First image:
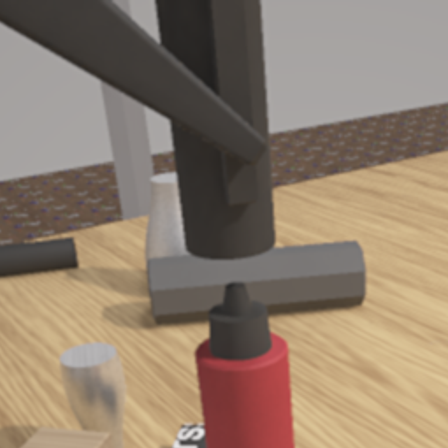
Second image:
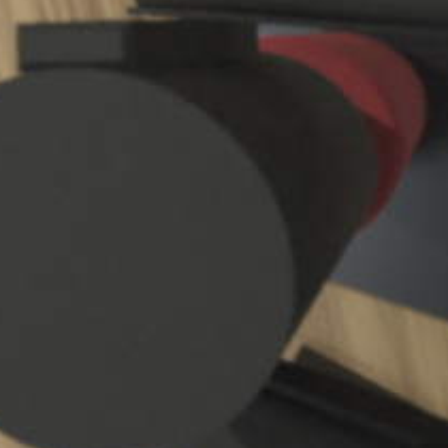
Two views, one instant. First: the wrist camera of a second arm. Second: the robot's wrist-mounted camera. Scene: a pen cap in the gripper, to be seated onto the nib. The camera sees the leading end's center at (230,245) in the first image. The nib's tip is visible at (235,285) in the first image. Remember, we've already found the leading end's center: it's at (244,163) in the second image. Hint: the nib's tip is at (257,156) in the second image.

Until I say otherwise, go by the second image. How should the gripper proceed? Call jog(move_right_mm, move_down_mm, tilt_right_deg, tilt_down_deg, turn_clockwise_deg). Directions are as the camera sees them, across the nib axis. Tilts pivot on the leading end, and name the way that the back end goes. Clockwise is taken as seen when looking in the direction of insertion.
jog(-0.1, 0.2, 0, 0, 0)
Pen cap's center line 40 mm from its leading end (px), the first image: (210,30)
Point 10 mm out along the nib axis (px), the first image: (230,239)
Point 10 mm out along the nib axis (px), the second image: (241,166)
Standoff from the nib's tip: 8.8 mm
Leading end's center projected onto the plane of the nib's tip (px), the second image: (258,154)
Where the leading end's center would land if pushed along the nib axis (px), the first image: (234,285)
